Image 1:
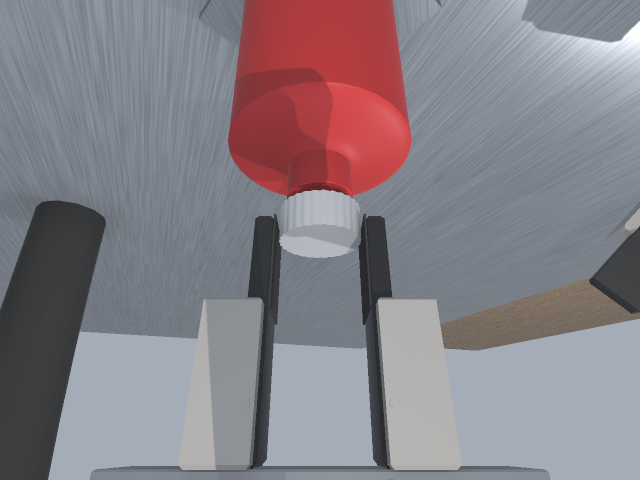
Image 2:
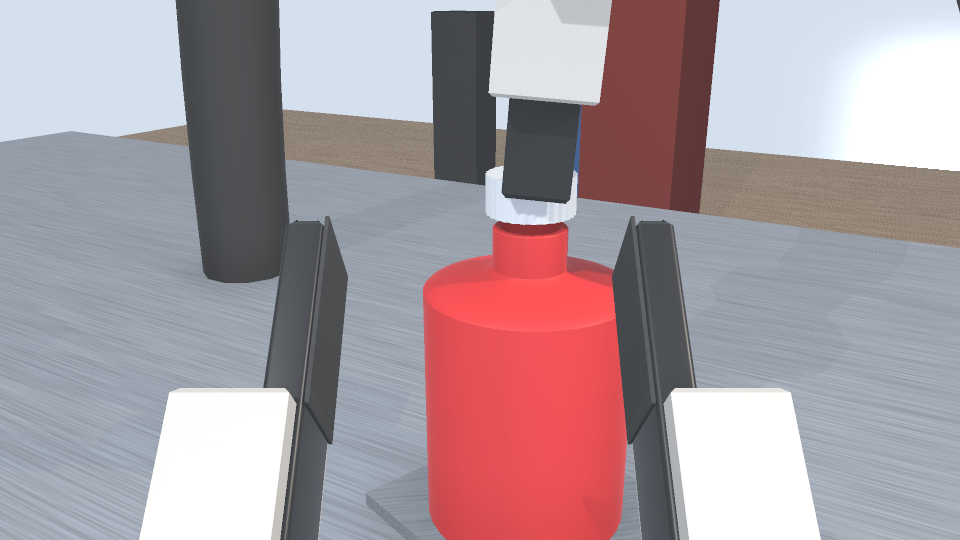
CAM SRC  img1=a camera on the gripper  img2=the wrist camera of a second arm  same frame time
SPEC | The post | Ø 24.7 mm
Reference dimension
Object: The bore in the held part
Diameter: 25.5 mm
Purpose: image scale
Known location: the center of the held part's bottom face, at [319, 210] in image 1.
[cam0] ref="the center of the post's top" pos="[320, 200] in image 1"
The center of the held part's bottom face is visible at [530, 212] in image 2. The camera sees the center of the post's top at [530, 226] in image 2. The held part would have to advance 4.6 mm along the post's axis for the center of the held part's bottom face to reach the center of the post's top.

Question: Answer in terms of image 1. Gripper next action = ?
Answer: It's lined up and straight, so guide it straight on.
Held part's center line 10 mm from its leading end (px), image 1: [320, 235]
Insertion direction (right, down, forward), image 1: [-0.01, -0.91, 0.42]
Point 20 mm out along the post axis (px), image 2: [531, 165]
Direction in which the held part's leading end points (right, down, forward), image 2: [0.01, 0.94, 0.33]
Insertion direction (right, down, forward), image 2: [0.00, 0.94, 0.33]
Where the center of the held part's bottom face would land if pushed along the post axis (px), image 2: [530, 226]
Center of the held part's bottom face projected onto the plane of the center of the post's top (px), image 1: [319, 200]
